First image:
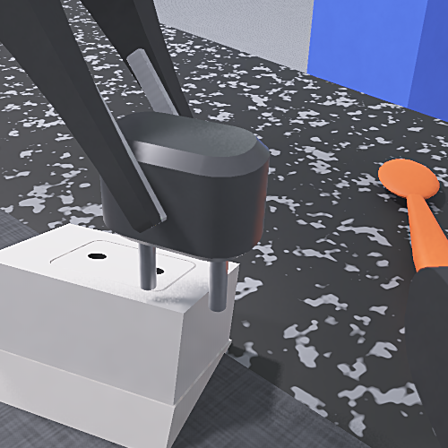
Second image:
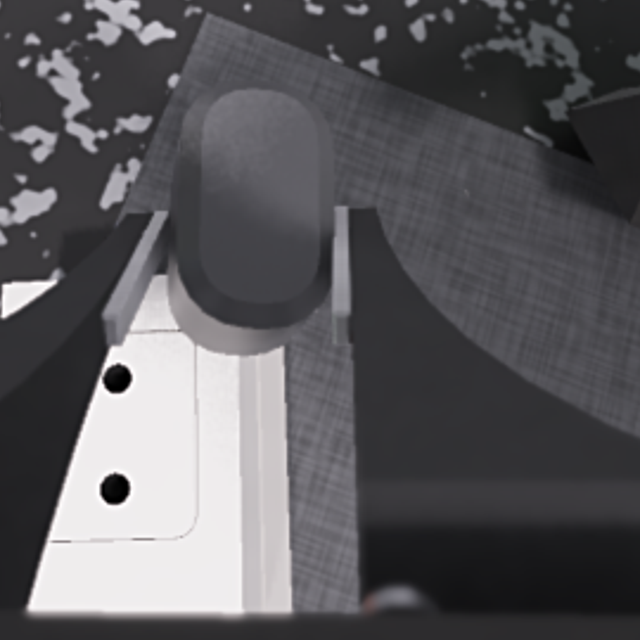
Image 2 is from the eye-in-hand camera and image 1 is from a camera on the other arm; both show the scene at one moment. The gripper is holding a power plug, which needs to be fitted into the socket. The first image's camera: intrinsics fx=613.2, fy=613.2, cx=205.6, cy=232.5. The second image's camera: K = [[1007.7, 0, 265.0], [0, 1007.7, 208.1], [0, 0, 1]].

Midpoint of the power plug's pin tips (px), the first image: [181, 297]
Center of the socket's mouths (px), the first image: [125, 263]
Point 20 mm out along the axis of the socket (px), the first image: [130, 197]
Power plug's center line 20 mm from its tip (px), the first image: [182, 228]
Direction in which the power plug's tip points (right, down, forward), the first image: [-0.02, 0.85, 0.53]
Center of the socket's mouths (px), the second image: [116, 433]
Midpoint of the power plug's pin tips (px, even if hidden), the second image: [223, 276]
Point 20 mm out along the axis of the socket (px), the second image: [83, 420]
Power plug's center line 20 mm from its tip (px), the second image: [238, 242]
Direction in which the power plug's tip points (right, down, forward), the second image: [-0.16, 0.33, 0.93]
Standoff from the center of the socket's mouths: 3.3 mm
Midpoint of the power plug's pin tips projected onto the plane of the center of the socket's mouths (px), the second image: [226, 280]
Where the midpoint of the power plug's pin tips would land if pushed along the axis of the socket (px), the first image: [180, 309]

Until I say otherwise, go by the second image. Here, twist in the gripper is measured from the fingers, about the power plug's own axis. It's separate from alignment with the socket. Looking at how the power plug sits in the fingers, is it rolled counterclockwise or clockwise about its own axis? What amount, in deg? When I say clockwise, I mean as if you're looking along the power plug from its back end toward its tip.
0°

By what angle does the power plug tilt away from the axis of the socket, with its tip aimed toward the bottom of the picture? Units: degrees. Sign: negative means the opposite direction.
1

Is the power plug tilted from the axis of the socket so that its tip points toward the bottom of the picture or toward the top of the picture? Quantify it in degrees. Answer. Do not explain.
1° down

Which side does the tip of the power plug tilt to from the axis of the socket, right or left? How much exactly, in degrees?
16° left

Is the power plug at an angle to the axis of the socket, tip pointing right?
No

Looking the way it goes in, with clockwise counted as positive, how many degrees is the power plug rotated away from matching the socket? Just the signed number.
+2

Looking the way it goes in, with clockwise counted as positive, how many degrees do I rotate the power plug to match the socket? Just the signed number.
-2

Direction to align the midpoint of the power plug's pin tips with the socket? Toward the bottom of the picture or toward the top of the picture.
Down

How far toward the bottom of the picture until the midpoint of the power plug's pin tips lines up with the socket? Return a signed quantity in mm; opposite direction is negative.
27.0

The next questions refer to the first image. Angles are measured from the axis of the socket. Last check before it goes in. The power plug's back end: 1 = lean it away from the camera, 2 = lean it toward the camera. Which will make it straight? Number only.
1
